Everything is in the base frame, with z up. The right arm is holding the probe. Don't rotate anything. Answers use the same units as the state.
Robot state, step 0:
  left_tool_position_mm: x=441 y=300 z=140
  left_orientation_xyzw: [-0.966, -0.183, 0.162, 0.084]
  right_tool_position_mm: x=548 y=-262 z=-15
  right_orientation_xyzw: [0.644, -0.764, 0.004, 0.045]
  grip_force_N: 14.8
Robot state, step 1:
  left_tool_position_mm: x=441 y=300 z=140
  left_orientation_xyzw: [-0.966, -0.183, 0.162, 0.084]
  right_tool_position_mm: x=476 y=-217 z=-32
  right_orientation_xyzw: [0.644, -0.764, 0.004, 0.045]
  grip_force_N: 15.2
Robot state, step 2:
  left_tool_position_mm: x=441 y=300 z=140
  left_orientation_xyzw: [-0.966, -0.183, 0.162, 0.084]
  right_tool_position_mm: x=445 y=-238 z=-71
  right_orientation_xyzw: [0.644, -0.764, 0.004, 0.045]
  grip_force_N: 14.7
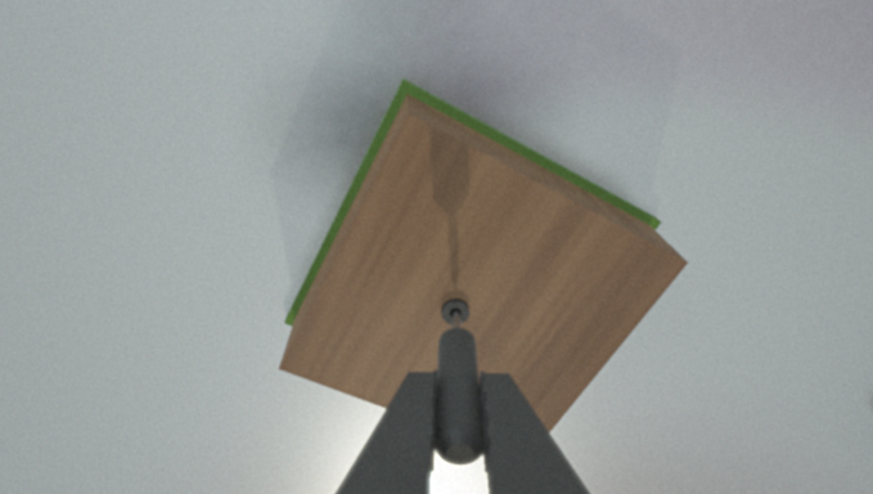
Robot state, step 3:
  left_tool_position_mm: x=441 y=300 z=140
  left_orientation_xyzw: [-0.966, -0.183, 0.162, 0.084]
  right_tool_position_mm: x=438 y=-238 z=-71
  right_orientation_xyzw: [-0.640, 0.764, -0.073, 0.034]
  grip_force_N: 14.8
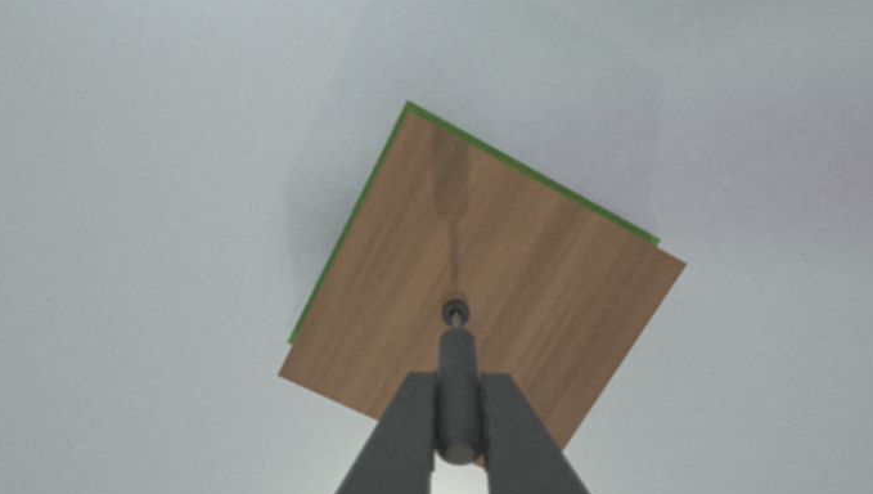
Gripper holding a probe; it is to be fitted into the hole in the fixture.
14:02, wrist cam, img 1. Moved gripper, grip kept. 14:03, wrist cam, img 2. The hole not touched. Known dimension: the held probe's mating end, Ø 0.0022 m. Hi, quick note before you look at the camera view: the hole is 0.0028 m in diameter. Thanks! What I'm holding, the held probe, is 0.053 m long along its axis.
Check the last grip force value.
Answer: 14.8 N
